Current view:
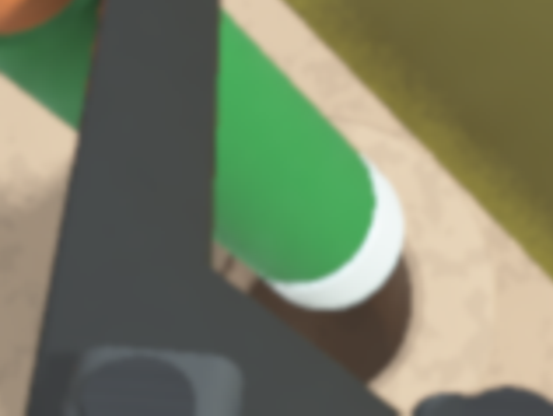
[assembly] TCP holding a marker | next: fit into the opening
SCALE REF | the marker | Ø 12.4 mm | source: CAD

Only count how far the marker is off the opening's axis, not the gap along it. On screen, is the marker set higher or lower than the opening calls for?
higher

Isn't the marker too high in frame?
Yes

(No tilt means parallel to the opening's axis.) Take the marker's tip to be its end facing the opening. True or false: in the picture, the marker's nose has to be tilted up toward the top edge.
True

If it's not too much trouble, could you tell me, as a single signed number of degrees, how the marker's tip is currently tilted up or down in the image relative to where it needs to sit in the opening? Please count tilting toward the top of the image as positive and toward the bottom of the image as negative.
-3°

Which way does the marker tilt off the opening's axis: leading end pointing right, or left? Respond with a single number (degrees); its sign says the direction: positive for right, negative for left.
16

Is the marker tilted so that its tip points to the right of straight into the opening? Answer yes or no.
yes

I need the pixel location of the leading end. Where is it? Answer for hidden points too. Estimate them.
(332, 233)

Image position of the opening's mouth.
(315, 296)

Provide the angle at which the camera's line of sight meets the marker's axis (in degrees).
20

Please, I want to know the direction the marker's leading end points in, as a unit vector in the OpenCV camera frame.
[0.25, 0.46, 0.85]

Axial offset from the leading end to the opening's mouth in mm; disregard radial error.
Unclear when looking along the axis: about 7 to 31 mm. A side view would help.

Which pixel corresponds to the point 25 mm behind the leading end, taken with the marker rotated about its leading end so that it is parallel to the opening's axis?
(342, 170)

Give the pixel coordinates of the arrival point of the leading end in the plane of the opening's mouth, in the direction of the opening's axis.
(326, 267)
